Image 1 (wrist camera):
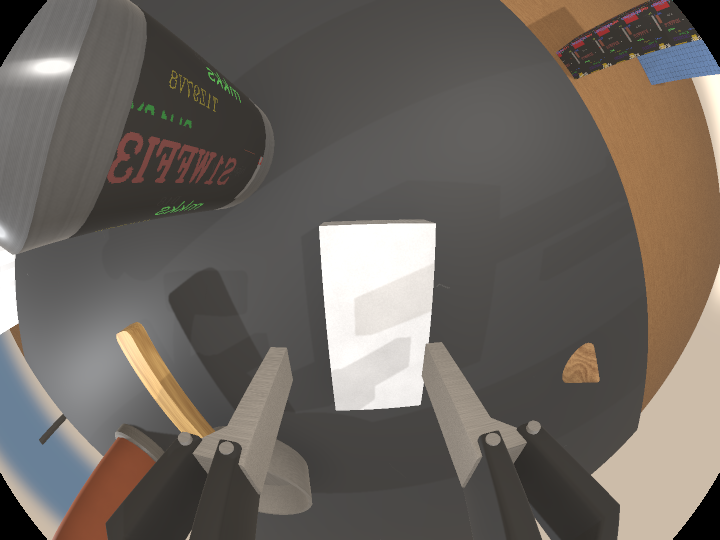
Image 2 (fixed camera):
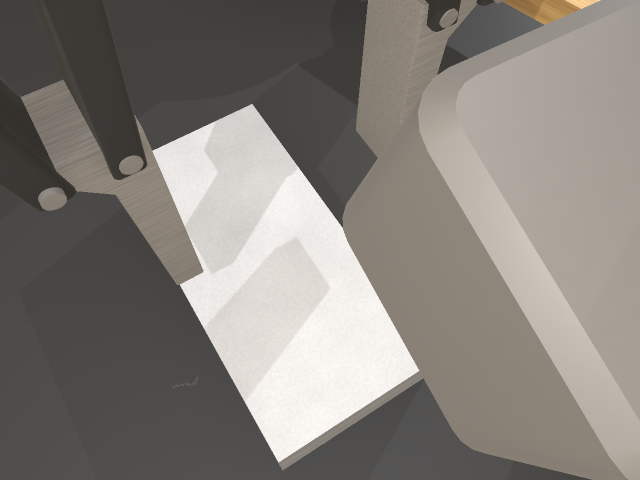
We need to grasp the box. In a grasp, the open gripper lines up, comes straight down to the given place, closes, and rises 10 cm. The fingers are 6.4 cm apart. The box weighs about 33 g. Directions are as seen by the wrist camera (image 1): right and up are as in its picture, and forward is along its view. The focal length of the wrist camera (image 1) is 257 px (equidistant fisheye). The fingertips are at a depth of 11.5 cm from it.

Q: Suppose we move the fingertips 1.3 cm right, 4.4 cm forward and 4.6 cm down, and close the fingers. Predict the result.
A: It's held firmly, and lifts cleanly.

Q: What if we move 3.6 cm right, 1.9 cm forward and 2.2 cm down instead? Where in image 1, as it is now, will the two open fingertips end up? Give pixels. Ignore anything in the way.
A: [363, 390] and [470, 379]

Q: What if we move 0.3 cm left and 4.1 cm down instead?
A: [291, 432] and [412, 429]

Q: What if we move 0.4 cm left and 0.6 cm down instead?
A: [283, 375] and [415, 372]

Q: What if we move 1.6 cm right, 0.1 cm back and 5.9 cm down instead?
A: [328, 461] and [443, 452]

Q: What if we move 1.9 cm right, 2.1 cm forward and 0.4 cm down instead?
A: [332, 360] and [445, 353]
